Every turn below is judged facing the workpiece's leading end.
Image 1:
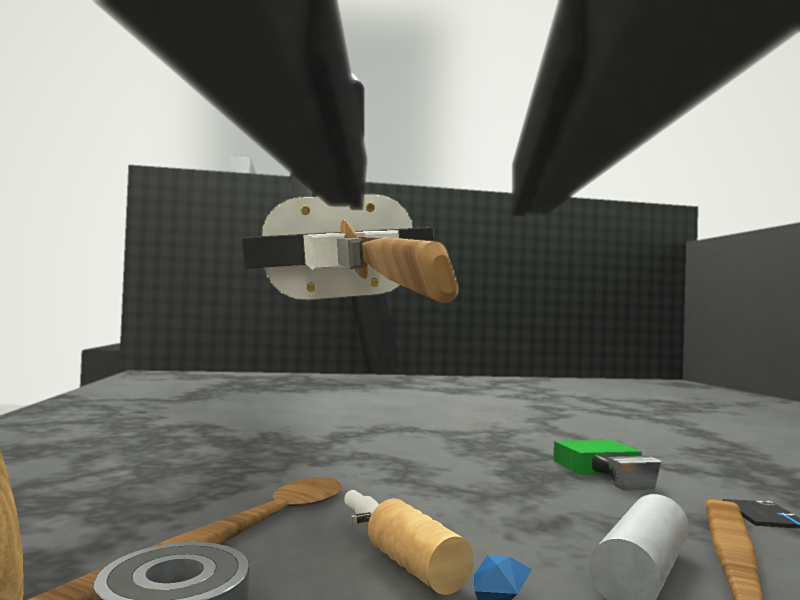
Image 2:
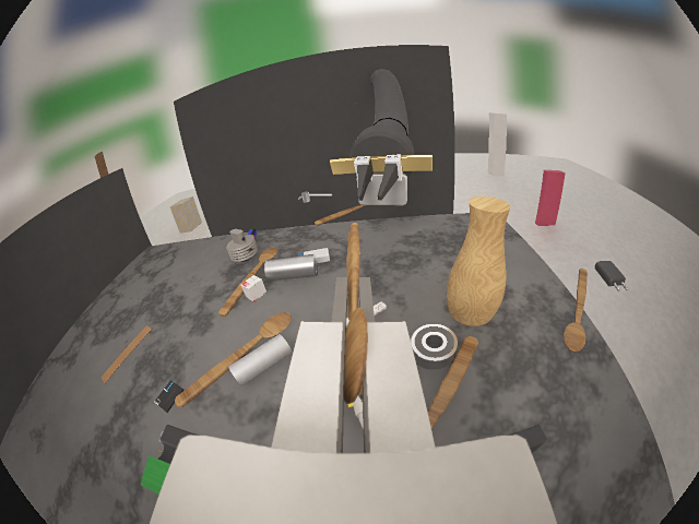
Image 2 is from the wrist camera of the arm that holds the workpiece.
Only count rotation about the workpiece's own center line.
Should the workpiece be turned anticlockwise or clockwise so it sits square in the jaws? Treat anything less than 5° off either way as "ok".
clockwise
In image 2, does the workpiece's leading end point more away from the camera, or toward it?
away
